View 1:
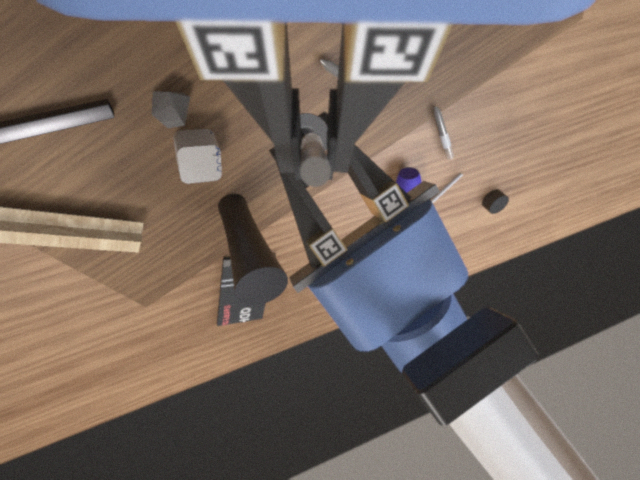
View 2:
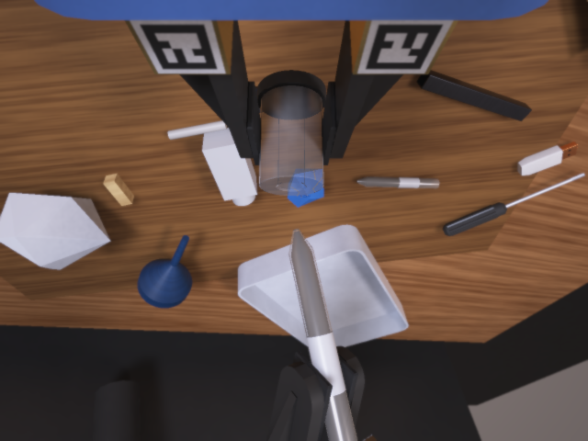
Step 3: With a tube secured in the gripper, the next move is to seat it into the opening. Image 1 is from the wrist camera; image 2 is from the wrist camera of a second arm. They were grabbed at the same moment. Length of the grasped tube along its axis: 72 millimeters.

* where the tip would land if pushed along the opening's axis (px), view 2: [295, 186]
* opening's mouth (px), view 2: [291, 187]
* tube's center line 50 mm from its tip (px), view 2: [329, 378]
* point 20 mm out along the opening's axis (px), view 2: [291, 241]
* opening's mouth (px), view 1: [306, 137]
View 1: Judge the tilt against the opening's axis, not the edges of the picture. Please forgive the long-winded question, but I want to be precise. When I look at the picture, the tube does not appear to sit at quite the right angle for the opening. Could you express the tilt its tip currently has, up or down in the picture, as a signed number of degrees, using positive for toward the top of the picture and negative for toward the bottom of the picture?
+6.8°
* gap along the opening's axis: 15.9 mm
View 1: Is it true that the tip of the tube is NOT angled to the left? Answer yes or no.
yes
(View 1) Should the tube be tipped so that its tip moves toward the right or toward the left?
Its tip should move toward the left.
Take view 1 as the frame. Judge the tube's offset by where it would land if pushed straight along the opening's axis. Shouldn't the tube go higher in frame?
Yes
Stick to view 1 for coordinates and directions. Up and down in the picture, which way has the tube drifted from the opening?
Down
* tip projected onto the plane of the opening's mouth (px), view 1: [305, 140]
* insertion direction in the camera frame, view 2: [0.00, -0.98, 0.20]
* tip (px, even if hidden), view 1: [311, 140]
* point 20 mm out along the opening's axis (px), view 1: [314, 137]
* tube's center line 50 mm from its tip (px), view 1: [313, 159]
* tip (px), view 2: [296, 229]
